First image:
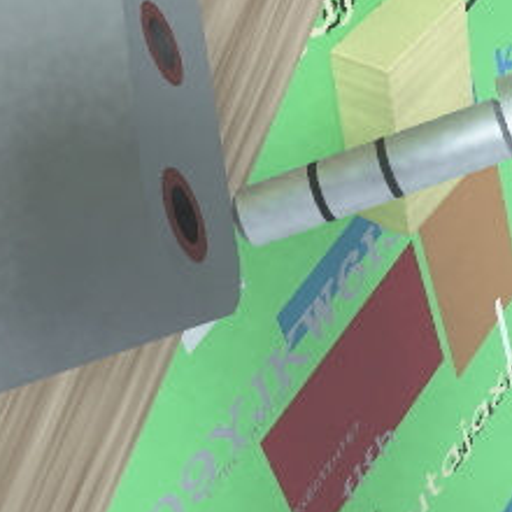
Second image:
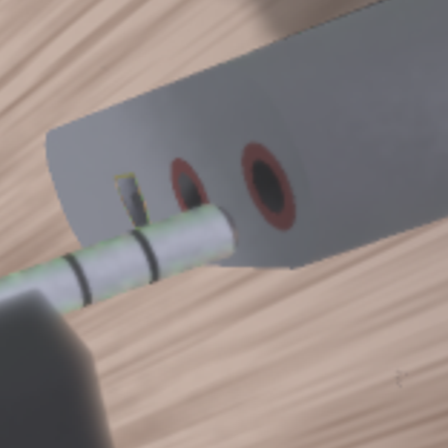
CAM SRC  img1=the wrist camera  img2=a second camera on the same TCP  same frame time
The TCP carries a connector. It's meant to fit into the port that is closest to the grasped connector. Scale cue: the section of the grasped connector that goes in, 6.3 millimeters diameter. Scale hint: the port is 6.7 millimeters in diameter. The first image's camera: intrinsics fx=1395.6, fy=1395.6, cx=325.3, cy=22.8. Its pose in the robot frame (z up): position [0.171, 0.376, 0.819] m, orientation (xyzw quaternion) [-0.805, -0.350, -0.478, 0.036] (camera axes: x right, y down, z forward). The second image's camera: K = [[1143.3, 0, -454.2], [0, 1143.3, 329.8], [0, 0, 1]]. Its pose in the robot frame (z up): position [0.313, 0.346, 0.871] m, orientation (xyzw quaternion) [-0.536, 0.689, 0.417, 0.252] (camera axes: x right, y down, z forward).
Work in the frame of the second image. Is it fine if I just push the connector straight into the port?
No. Shift the connector 2.7 mm toward the top of the picture and 4.1 mm to the far side. Then guide it straight in.
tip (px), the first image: (240, 220)
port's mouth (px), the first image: (184, 214)
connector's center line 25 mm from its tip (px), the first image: (465, 141)
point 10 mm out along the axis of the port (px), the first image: (268, 184)
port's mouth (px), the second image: (268, 186)
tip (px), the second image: (227, 226)
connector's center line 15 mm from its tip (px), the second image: (92, 274)
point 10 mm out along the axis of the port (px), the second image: (178, 218)
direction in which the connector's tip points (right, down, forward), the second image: [0.92, -0.35, -0.19]
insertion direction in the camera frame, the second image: [0.92, -0.35, -0.19]
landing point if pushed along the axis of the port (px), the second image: (292, 203)
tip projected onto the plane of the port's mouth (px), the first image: (180, 241)
